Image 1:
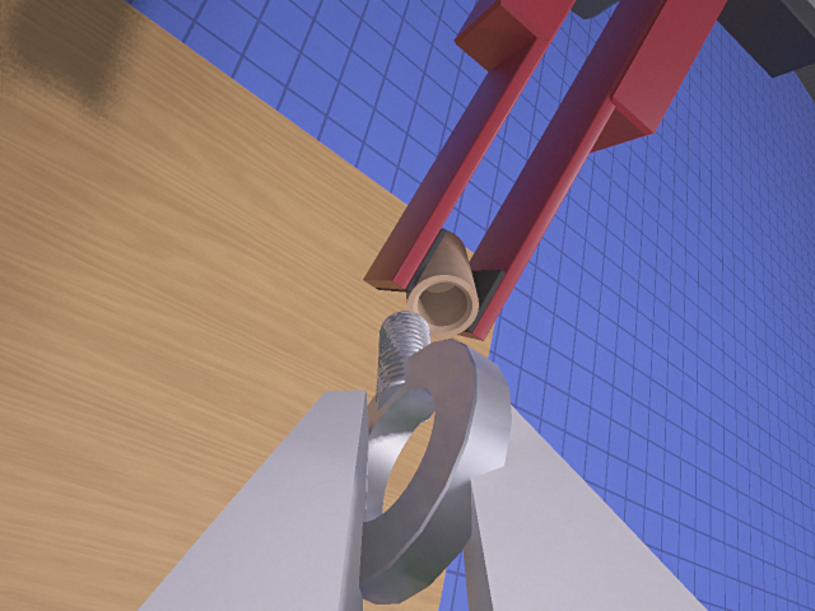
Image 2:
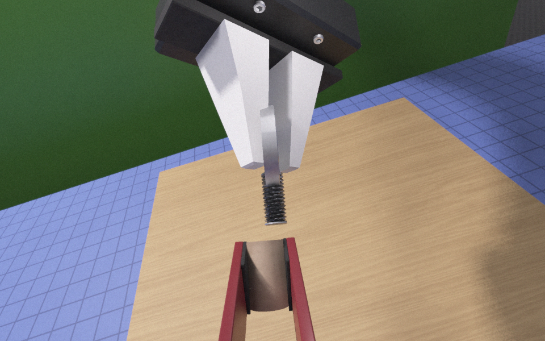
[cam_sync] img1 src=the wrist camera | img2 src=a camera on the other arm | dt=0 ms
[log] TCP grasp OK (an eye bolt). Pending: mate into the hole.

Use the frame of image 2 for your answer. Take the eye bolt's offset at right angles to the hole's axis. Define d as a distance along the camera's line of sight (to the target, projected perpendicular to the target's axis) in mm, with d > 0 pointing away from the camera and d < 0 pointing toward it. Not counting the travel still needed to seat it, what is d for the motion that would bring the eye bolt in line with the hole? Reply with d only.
-6.1
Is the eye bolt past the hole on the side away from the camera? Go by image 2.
Yes
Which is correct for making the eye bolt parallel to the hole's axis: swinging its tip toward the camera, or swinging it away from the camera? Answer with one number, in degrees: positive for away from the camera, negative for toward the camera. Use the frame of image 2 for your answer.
0
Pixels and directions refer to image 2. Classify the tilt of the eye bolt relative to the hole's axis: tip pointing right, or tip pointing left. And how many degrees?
0°
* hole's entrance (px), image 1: [442, 307]
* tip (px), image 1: [404, 331]
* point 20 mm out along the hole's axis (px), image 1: [450, 364]
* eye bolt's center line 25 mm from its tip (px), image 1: [406, 416]
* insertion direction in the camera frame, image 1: [-0.01, -0.49, 0.87]
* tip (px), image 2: [276, 224]
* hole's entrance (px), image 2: [264, 240]
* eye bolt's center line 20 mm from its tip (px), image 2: [272, 178]
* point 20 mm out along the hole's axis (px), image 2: [261, 190]
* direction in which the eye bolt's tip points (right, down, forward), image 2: [0.08, 0.97, -0.24]
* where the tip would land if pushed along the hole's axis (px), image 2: [277, 239]
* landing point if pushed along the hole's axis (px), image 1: [404, 315]
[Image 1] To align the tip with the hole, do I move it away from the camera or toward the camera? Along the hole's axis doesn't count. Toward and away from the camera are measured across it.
toward
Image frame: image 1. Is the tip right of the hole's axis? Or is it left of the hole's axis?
left
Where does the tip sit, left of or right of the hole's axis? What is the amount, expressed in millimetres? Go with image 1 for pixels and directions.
7.9 mm left
